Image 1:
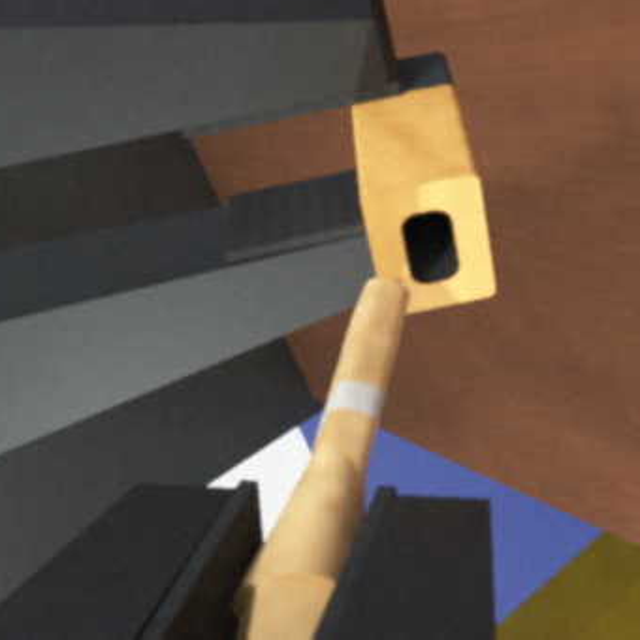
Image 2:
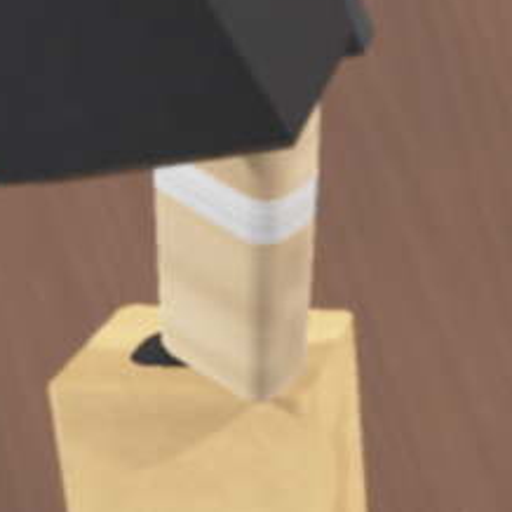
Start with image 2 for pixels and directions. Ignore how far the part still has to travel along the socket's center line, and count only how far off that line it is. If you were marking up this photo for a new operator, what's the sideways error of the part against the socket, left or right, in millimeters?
Right, 1.2 mm
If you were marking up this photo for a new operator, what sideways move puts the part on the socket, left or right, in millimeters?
Left, 1.2 mm
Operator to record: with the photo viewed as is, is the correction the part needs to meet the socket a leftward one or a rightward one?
Leftward
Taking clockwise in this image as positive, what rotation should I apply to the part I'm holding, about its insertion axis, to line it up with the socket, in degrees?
-26°
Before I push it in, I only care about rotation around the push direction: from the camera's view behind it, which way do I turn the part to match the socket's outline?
Counterclockwise
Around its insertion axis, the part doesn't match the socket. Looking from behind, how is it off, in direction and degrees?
Clockwise by 26°
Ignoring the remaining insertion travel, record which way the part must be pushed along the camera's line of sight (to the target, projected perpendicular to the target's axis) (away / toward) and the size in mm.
Away, 5.6 mm
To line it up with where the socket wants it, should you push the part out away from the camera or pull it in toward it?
Push out
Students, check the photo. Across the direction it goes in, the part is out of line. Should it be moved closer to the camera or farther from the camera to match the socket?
Farther
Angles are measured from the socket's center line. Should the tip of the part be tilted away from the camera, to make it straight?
No
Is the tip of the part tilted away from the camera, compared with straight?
Yes
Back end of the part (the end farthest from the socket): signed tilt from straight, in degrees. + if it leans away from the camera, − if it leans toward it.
-21°
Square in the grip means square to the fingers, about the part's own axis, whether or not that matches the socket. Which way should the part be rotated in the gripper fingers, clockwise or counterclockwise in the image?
Counterclockwise
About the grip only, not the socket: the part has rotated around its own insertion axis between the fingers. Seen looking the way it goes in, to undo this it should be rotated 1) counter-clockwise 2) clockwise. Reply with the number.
1
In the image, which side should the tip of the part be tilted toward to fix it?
Right
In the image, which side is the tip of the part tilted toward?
Left
